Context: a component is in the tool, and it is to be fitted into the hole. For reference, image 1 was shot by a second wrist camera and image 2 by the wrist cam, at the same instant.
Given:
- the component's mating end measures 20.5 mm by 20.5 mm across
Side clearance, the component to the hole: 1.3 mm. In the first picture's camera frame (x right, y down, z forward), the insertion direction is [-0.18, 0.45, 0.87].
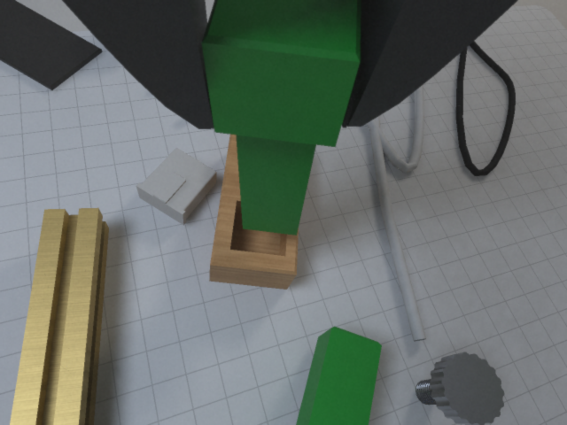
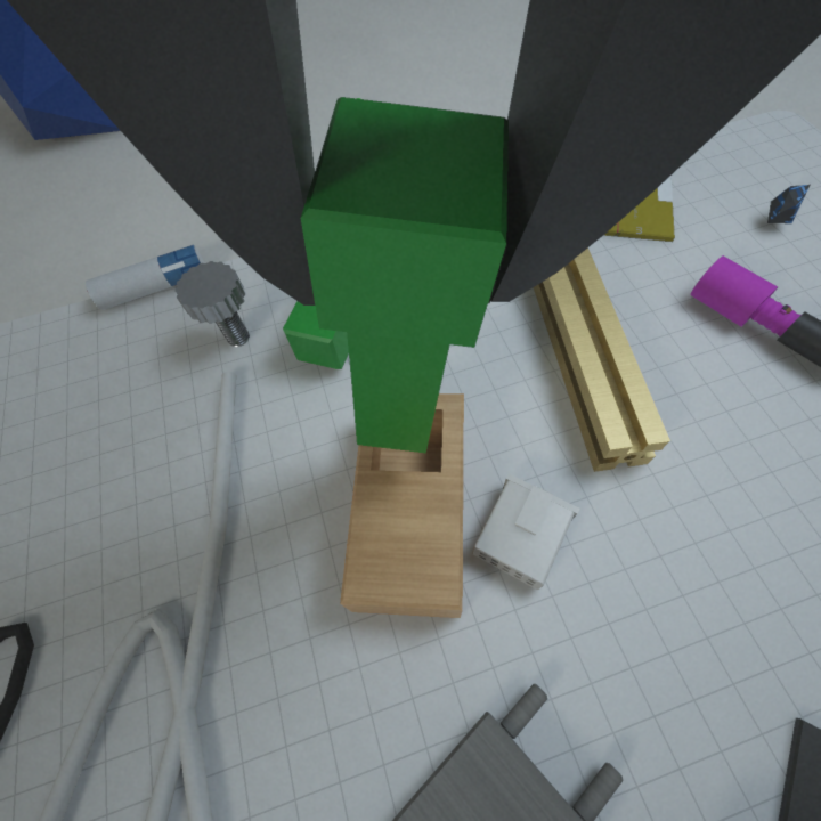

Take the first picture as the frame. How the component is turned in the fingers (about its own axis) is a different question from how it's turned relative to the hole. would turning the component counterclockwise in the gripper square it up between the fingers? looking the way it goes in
yes
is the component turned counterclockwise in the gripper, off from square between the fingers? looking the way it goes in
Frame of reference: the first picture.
no
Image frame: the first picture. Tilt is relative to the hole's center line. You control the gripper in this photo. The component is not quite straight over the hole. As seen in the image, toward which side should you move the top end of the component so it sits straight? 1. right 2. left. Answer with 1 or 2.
1
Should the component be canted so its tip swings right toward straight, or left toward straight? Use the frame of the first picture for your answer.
Left
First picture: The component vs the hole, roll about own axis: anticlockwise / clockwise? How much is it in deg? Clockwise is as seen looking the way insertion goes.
Clockwise, 3°
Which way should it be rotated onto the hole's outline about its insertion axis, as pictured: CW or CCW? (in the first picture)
CCW
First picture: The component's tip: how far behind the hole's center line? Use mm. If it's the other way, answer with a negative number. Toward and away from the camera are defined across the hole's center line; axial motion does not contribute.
+1.5
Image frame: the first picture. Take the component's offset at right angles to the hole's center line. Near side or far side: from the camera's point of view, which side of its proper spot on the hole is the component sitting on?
Far side
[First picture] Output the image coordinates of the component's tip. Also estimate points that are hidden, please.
[272, 209]
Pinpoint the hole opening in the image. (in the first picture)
[260, 227]
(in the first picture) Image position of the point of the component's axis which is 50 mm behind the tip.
[279, 125]
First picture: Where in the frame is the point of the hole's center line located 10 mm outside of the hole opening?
[263, 217]
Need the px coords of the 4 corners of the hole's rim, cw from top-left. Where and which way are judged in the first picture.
[236, 200], [288, 207], [285, 256], [230, 249]
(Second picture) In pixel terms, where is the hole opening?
[407, 439]
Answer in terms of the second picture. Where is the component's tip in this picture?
[395, 420]
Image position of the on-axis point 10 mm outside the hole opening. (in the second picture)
[405, 425]
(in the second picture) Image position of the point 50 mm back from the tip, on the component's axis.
[402, 316]
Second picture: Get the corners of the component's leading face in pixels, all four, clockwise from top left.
[370, 391], [427, 398], [421, 450], [361, 443]
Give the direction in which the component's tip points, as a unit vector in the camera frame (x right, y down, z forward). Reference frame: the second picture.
[-0.06, 0.47, 0.88]
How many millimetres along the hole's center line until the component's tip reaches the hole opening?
15.5 mm
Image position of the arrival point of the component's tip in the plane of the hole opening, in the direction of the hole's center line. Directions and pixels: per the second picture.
[399, 441]
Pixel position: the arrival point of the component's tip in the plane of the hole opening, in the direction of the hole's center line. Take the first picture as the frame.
[267, 226]
